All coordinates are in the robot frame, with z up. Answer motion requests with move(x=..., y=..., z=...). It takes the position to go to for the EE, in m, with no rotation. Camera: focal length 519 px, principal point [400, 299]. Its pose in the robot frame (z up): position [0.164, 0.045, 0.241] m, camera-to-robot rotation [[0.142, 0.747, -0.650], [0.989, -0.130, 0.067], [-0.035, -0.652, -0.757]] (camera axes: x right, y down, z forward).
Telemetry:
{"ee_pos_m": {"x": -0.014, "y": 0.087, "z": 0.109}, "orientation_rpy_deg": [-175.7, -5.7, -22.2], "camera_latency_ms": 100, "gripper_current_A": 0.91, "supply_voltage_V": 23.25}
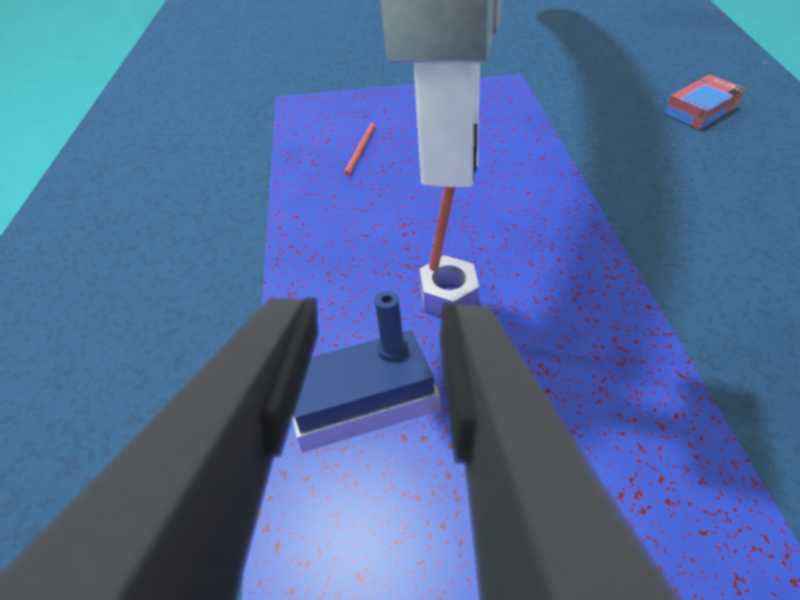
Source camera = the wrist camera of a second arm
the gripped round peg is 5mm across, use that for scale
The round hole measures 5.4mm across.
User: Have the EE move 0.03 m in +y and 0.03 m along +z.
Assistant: move(x=-0.014, y=0.117, z=0.139)

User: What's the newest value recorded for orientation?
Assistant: [-175.7, -5.7, -22.2]
